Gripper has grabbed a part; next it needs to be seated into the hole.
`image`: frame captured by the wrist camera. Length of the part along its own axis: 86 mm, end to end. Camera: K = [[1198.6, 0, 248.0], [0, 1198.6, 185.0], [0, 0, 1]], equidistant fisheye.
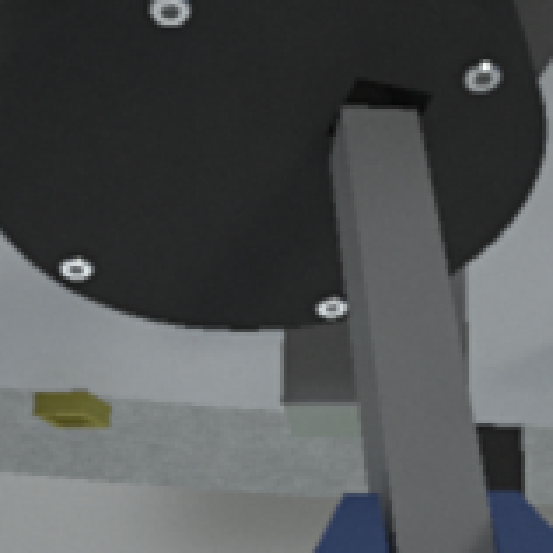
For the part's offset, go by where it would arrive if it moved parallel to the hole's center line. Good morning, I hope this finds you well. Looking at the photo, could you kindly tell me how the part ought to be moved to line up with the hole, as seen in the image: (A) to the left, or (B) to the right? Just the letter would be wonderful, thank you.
B

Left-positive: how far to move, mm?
-1.8 mm

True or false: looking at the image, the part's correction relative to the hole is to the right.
True

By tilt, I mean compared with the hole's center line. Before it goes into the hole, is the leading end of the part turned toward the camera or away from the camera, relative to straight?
away

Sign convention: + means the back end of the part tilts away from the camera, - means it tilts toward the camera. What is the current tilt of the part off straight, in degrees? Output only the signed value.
-4

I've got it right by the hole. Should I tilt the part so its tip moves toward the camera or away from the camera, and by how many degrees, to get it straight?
Tip toward the camera, 4°

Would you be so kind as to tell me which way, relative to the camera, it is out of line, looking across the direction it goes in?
Away from the camera

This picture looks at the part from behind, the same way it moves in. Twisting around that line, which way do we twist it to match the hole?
Clockwise.

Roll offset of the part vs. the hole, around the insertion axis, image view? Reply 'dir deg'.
ccw 12
